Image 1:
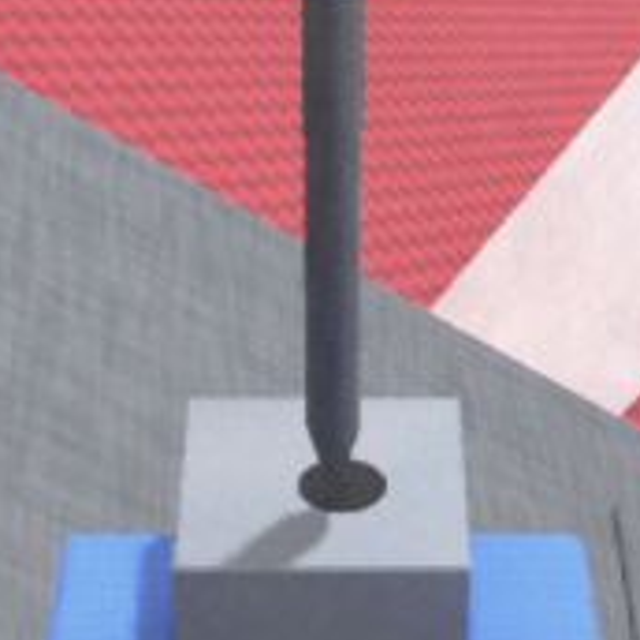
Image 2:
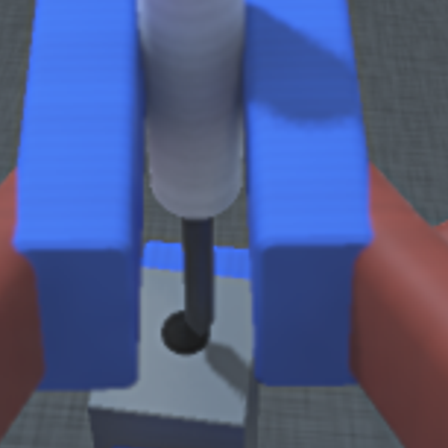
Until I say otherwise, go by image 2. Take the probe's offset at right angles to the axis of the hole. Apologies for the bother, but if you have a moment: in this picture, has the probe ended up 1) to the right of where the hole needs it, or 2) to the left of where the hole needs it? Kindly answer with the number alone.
1
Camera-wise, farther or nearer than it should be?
Nearer
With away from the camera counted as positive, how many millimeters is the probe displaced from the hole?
-0.9 mm
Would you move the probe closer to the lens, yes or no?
No
